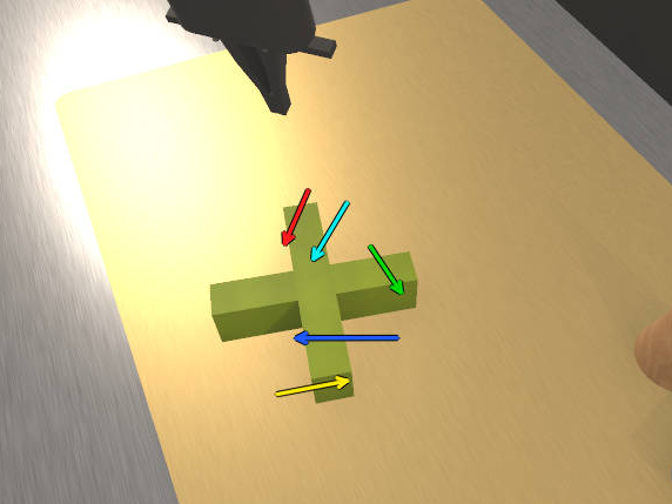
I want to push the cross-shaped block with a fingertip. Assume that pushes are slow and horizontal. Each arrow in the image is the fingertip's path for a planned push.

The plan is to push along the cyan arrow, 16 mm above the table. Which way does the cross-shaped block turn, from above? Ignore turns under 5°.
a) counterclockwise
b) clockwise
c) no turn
a
